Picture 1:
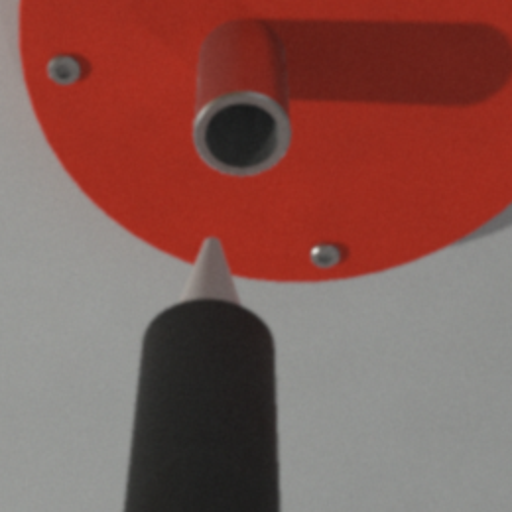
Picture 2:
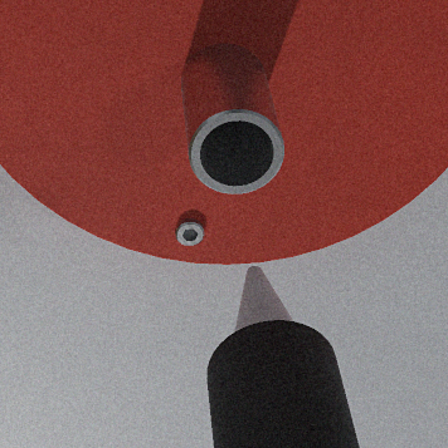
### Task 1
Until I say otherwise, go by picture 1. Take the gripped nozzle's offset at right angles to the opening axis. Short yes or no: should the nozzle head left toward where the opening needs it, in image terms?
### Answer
No

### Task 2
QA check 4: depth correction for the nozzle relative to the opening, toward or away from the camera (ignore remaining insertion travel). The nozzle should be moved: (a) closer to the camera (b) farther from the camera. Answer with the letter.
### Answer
a
